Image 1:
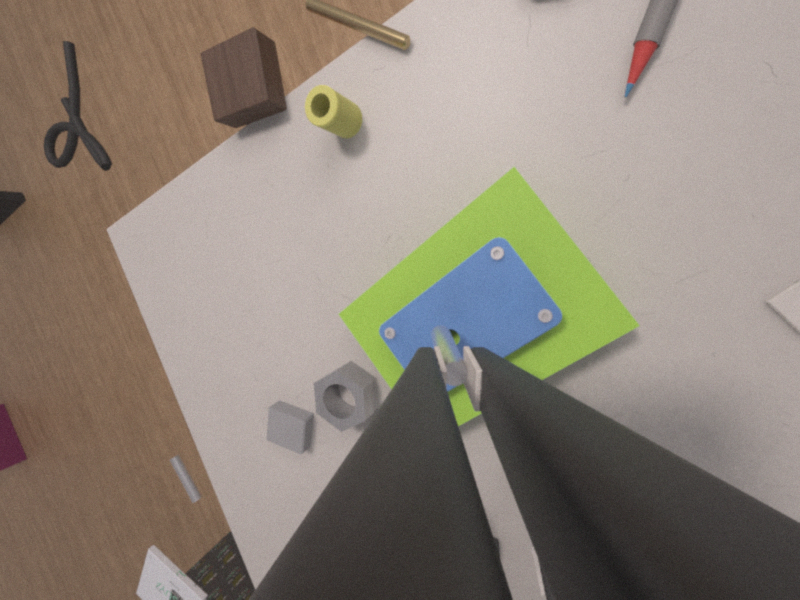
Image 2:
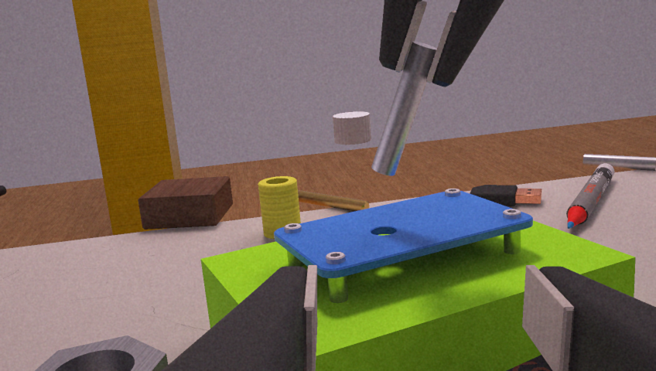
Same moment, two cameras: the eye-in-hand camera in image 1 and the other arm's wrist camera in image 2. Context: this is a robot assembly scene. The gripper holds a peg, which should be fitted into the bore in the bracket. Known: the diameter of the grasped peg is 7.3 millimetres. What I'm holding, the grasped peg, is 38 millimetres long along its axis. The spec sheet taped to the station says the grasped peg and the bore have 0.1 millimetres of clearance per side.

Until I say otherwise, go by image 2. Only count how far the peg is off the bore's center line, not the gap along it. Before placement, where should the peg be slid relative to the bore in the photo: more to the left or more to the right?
It should be slid more to the left.

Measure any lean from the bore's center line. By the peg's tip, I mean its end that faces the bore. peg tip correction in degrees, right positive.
21

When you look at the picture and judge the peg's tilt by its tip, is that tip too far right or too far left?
The tip is too far left.

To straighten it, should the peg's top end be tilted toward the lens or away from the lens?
Away from the lens, 5 degrees.

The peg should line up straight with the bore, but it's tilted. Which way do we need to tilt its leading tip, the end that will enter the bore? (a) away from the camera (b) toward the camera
b

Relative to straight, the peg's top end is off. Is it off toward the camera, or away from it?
toward

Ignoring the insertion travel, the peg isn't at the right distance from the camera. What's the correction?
Bring it closer to the camera.

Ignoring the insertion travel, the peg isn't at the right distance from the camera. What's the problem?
It's too far from the camera.
